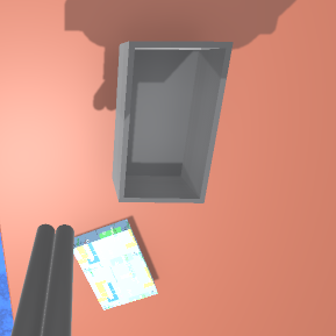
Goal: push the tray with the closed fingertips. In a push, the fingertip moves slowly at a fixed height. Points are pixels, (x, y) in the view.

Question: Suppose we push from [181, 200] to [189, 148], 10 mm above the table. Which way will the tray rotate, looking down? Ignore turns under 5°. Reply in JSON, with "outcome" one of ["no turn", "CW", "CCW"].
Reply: {"outcome": "CCW"}
